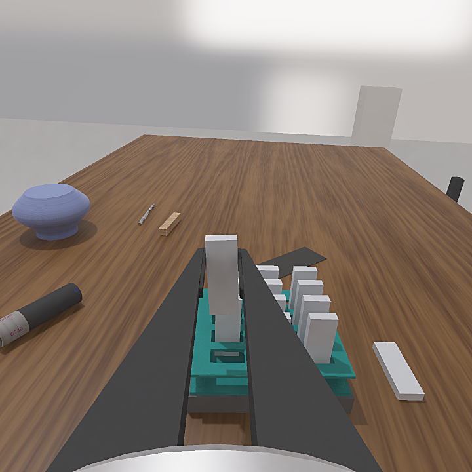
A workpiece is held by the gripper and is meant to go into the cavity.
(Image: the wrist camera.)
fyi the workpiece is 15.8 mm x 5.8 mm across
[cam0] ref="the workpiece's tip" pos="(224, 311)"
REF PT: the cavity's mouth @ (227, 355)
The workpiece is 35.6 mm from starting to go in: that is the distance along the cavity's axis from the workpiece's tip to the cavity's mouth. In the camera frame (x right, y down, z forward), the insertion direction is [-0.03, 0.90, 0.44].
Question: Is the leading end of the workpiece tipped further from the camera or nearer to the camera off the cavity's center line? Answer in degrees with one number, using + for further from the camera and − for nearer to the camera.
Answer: 0
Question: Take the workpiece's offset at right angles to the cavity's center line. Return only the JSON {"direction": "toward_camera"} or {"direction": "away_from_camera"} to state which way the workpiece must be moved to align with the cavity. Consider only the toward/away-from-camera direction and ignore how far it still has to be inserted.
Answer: {"direction": "away_from_camera"}
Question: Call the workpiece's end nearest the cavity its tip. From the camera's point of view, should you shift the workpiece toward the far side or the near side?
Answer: The far side
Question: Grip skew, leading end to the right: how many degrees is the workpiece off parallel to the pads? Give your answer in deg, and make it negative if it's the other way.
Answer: 3
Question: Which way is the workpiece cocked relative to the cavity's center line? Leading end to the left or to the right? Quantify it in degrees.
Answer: 3° right
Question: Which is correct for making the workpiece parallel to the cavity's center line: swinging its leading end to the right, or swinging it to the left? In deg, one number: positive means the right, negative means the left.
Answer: -3
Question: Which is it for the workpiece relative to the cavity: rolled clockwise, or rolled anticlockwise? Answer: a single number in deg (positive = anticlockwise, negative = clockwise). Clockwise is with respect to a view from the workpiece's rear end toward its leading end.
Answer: 0
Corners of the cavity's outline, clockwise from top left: (210, 349), (244, 349), (244, 362), (209, 362)
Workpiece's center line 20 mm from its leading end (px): (222, 280)
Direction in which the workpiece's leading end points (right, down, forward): [0.02, 0.90, 0.44]
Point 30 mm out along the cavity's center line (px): (228, 316)
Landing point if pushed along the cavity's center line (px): (222, 358)
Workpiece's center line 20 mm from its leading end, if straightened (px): (225, 280)
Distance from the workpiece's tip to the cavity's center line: 4 mm
